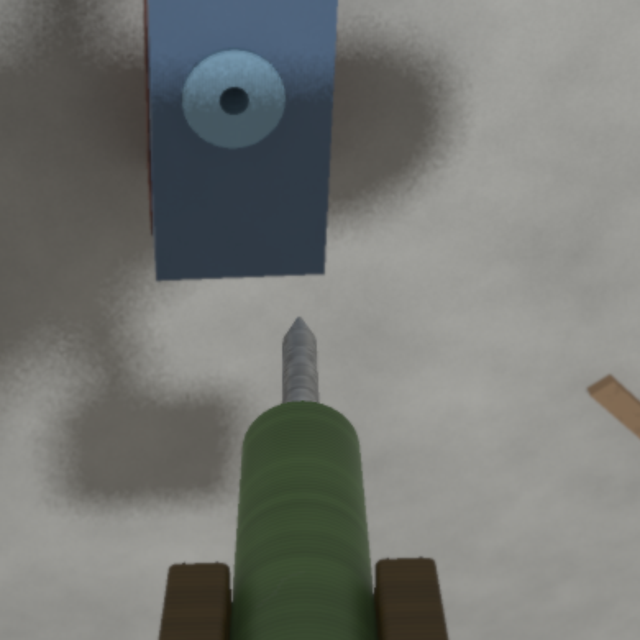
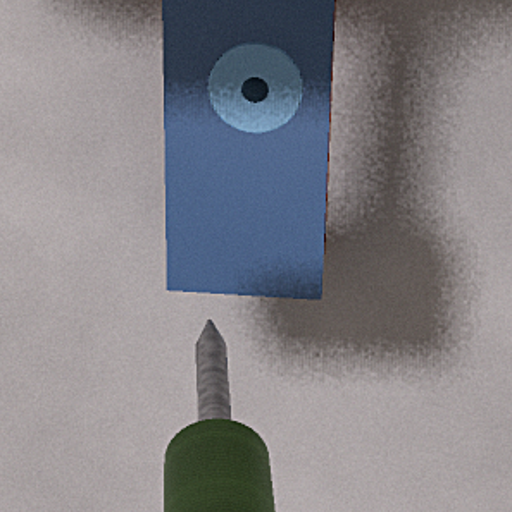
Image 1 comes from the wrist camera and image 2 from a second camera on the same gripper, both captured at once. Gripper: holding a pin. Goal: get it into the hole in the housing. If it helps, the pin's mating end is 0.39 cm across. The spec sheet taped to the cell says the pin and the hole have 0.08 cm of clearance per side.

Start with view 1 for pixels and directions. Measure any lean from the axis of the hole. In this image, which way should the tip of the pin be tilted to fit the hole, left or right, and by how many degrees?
Left, 7.1 degrees

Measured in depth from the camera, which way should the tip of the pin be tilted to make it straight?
Toward the camera

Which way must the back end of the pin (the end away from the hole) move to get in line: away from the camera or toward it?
Away from the camera

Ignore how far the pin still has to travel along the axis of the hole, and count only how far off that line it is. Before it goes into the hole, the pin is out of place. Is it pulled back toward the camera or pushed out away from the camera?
Pulled back

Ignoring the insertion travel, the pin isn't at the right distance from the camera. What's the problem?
It's too close to the camera.
